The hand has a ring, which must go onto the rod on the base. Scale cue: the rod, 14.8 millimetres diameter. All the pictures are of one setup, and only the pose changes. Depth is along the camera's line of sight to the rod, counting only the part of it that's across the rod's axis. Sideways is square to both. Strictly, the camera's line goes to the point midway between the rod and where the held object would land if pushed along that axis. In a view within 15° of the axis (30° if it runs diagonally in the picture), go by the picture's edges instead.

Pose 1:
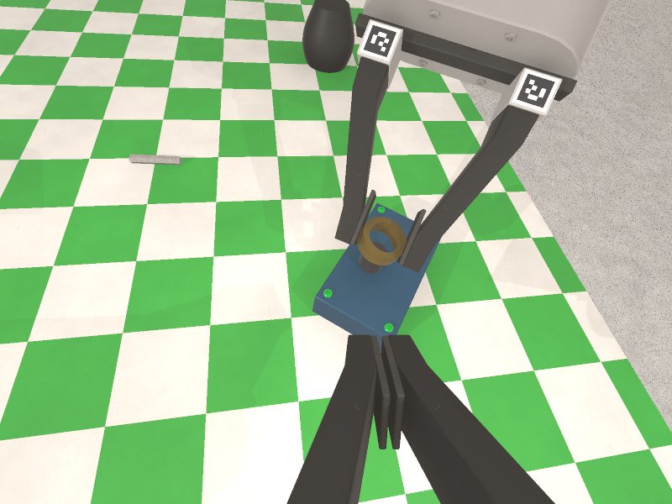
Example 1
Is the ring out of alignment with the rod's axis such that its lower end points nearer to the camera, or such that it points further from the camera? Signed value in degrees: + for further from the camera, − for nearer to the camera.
0

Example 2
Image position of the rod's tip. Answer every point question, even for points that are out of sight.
(376, 249)

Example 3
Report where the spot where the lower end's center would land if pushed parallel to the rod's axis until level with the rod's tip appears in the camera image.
(373, 256)

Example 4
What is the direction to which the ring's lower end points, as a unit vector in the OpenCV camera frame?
[-0.30, 0.44, 0.85]

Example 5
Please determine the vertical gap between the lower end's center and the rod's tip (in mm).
12

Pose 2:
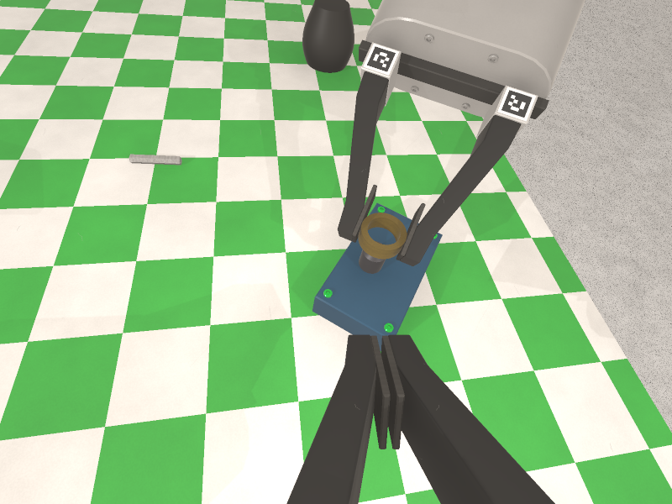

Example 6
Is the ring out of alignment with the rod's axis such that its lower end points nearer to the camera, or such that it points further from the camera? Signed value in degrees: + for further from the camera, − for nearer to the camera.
0

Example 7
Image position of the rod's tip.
(376, 249)

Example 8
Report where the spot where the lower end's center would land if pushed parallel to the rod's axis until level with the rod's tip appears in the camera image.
(376, 249)

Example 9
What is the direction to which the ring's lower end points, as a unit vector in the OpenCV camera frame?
[-0.10, 0.54, 0.83]

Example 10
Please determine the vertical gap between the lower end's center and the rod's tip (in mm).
10

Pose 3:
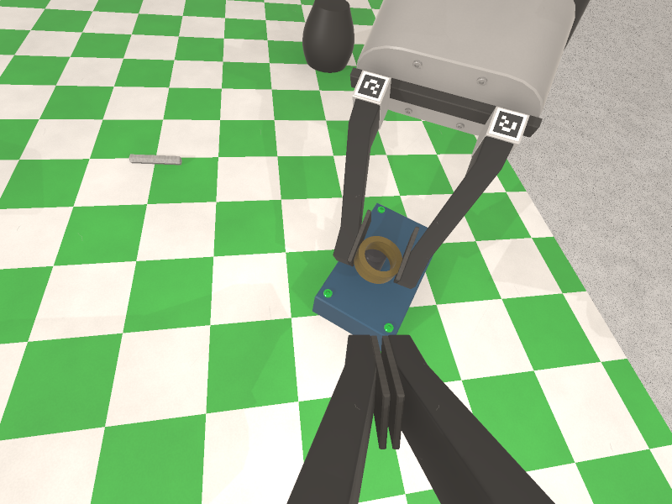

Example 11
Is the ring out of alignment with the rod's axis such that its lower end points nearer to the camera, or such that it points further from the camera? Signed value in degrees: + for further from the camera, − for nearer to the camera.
1

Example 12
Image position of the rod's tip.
(376, 249)

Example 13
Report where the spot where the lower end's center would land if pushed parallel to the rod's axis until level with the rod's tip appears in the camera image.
(374, 265)

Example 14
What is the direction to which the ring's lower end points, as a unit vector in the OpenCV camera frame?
[-0.23, 0.47, 0.86]

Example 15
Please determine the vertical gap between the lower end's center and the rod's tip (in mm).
2

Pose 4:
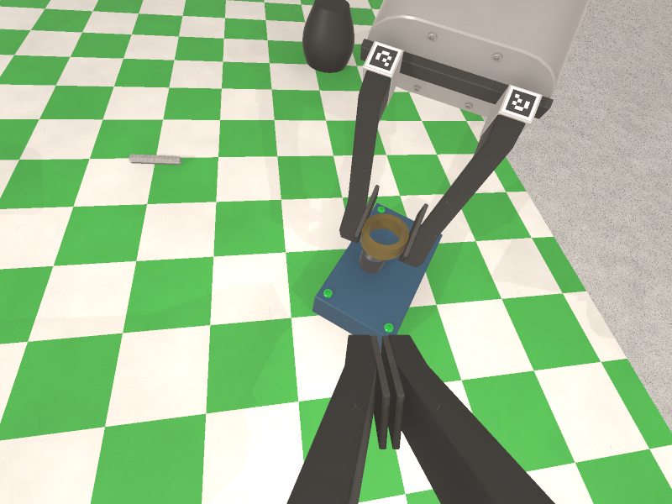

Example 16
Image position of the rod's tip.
(376, 249)

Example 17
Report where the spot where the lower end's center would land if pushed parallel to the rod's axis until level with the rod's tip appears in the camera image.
(378, 252)

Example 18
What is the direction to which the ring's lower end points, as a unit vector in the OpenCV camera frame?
[-0.01, 0.58, 0.82]

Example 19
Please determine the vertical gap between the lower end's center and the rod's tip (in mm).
11

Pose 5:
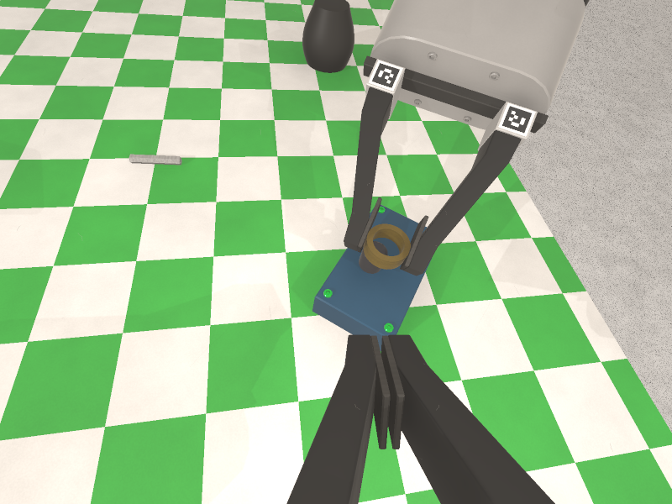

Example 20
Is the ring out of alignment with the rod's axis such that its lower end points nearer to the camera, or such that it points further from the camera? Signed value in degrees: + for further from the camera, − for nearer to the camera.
0

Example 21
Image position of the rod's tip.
(376, 249)

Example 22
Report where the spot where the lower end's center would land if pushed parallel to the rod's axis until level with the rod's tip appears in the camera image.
(383, 252)

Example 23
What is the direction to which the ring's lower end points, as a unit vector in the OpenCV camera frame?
[-0.14, 0.52, 0.84]

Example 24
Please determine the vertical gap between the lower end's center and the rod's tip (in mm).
2

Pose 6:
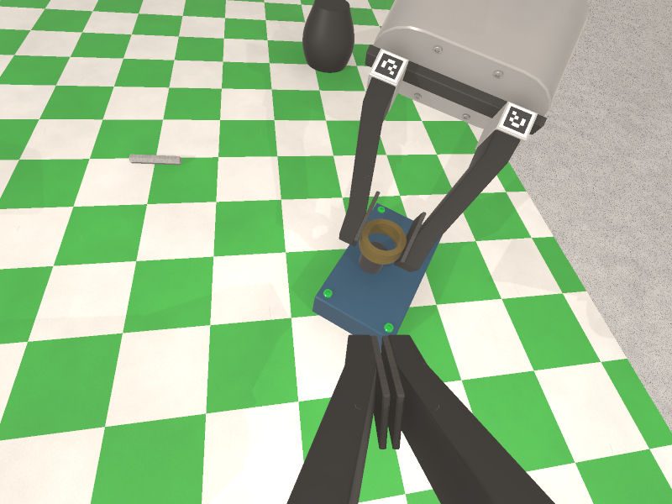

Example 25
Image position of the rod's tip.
(376, 249)

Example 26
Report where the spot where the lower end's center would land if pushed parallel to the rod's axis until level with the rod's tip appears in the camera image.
(378, 250)

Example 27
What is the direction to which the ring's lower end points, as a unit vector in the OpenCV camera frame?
[-0.10, 0.54, 0.83]

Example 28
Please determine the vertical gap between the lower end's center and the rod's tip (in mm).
5

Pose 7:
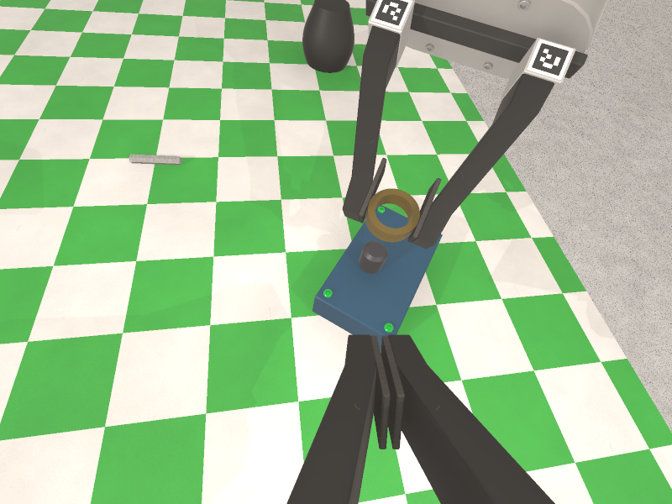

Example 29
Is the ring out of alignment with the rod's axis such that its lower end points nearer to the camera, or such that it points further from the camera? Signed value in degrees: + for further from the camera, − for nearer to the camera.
12

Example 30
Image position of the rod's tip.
(376, 249)

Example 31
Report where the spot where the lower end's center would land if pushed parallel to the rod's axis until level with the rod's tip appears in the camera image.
(376, 252)

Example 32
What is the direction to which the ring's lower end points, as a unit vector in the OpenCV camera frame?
[-0.03, 0.36, 0.93]

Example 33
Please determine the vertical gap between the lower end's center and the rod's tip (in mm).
31

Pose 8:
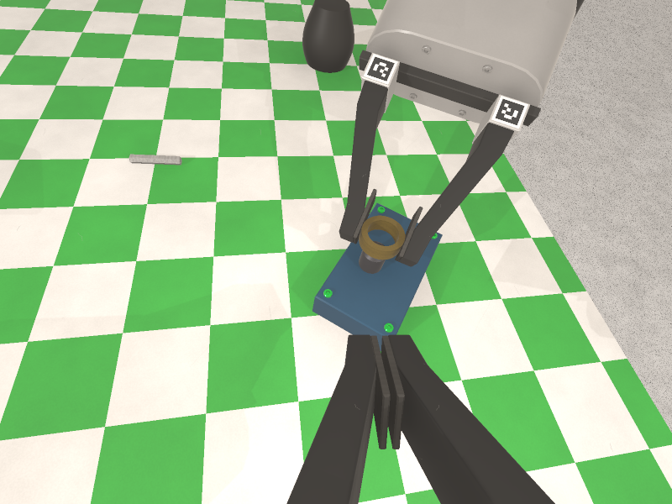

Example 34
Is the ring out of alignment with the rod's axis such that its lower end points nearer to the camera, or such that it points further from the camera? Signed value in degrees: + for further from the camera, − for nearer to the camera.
0

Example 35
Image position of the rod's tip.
(376, 249)

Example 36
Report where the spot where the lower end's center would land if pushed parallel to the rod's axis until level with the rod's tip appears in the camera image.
(378, 243)

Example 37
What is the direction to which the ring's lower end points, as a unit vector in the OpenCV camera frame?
[-0.10, 0.55, 0.83]

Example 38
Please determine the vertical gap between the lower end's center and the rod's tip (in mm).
2
